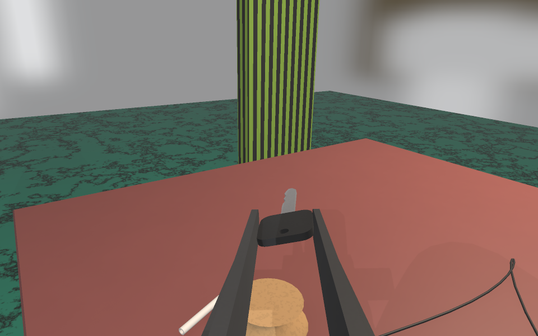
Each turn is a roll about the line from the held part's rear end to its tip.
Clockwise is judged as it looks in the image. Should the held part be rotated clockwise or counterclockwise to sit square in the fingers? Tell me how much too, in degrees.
clockwise, 11.8 deg
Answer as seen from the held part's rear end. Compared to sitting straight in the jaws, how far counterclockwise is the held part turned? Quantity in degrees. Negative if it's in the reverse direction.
11.8
